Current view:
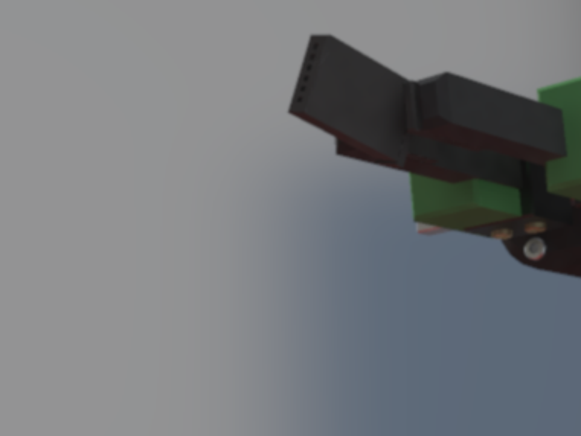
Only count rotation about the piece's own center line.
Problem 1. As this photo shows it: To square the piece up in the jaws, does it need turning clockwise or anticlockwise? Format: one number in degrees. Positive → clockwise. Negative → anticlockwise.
-18

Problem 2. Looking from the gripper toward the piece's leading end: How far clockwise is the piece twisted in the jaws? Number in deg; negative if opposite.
-18
